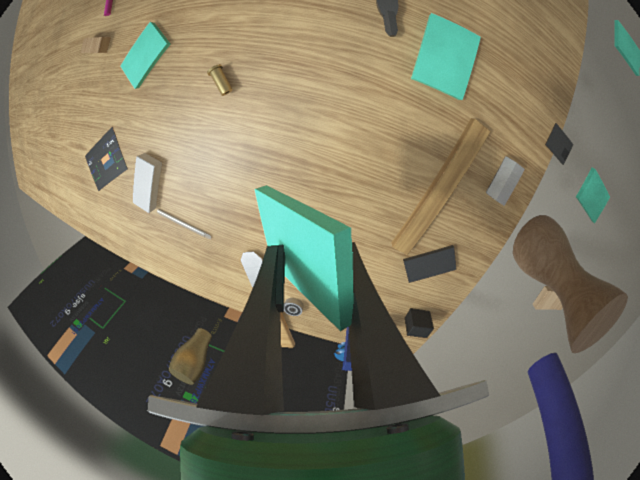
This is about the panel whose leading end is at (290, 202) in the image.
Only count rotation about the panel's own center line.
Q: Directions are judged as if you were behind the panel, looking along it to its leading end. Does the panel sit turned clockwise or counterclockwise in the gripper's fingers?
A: clockwise
